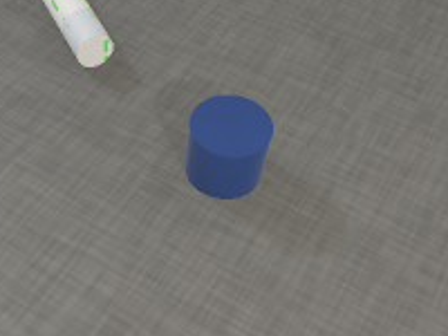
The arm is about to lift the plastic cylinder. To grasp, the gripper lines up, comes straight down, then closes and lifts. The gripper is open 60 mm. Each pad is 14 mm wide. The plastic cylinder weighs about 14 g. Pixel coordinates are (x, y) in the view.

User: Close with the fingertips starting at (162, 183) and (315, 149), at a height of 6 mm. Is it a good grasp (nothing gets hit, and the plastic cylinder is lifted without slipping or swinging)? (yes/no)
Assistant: yes
